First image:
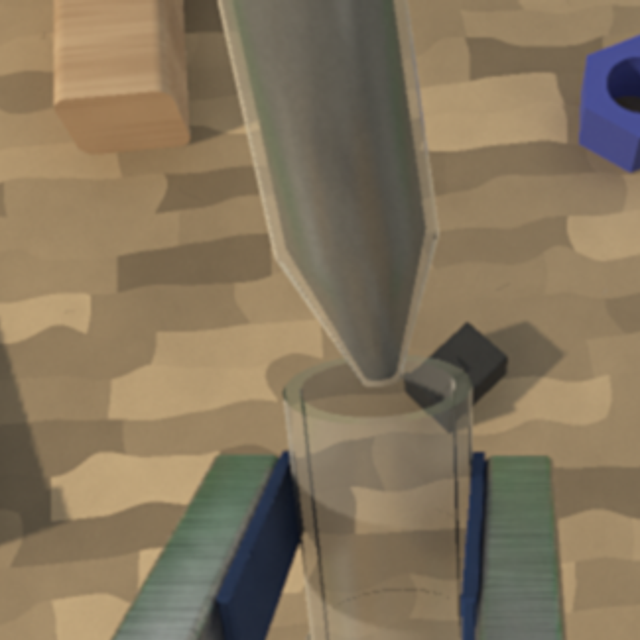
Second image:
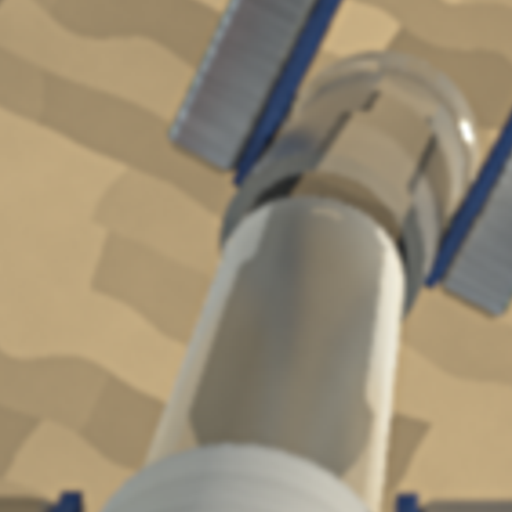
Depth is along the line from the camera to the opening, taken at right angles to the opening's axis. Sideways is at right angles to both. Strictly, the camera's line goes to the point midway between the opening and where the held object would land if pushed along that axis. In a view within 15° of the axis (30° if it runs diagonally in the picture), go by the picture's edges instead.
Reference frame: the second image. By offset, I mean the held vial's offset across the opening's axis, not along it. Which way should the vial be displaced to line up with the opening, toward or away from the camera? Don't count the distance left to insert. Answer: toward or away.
away
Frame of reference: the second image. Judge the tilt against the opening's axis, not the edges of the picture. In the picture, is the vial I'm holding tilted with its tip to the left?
Yes
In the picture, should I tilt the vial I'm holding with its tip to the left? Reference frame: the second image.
No
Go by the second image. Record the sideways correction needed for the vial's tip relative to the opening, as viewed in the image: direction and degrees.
Right, 6°
